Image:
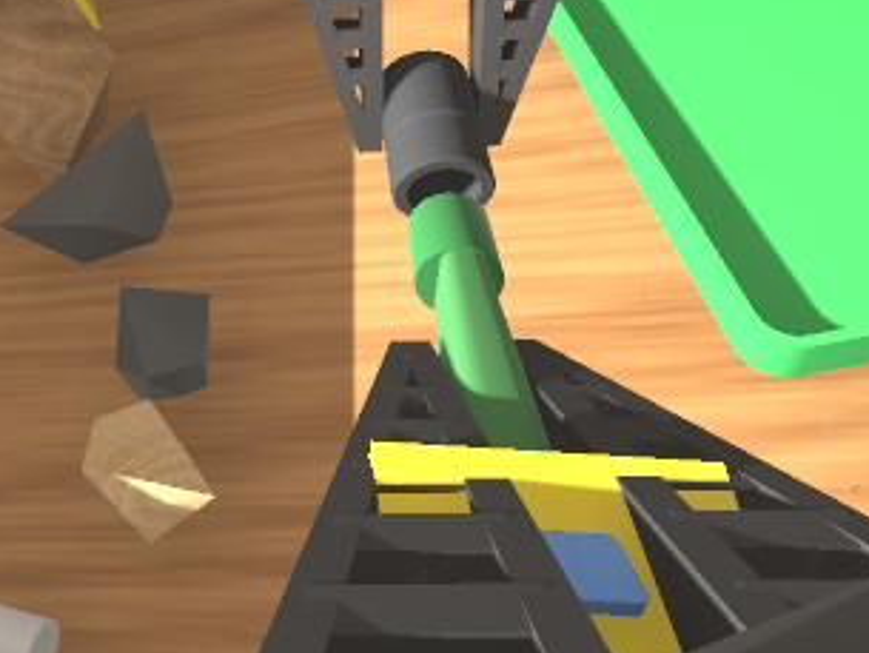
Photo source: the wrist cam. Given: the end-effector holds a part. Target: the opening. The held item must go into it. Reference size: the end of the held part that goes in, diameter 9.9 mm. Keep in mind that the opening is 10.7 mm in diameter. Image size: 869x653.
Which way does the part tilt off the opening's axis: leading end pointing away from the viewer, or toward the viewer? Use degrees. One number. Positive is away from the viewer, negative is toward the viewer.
16
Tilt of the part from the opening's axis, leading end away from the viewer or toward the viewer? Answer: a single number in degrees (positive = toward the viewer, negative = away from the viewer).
-16
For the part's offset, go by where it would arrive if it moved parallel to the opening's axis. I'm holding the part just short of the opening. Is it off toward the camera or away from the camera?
It's off toward the camera.
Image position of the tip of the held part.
(447, 223)
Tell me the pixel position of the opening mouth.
(443, 193)
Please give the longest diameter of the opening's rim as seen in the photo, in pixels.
75 px
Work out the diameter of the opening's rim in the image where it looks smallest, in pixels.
46 px
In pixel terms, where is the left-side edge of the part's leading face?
(409, 230)
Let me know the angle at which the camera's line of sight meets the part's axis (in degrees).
39°
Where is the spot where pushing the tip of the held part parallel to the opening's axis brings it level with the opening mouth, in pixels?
(433, 150)
